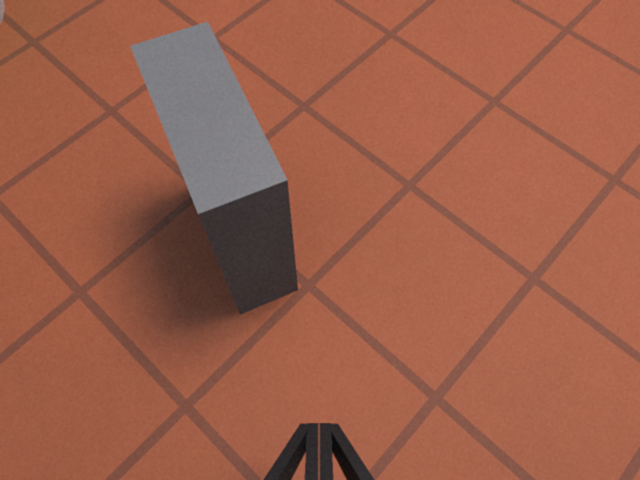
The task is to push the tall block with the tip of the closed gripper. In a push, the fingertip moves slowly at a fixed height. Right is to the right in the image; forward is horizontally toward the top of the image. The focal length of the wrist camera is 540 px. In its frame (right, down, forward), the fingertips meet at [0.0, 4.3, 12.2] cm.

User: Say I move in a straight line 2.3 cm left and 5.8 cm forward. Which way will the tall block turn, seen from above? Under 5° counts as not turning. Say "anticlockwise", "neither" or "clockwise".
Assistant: neither

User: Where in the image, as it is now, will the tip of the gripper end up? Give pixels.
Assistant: [236, 208]

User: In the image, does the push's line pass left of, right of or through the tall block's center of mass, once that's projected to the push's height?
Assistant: Through it

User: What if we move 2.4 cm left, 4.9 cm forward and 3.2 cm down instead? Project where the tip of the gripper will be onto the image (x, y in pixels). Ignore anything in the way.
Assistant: [245, 283]

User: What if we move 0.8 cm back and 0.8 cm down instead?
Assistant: [319, 472]

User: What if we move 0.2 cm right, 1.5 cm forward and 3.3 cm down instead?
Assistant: [326, 391]

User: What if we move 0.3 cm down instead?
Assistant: [319, 433]
